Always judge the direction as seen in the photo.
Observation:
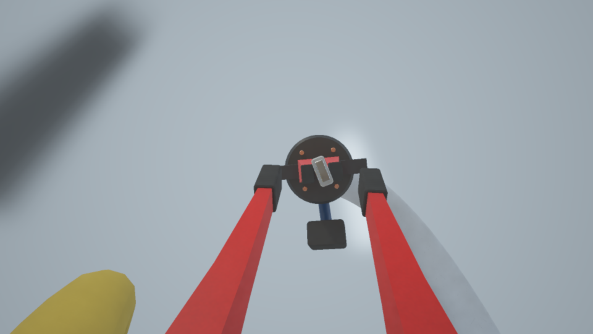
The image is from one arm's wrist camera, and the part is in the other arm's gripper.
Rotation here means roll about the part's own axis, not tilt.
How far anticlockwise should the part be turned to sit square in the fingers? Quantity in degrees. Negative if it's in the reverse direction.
-17
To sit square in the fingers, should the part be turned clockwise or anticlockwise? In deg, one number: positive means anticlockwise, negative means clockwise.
-17
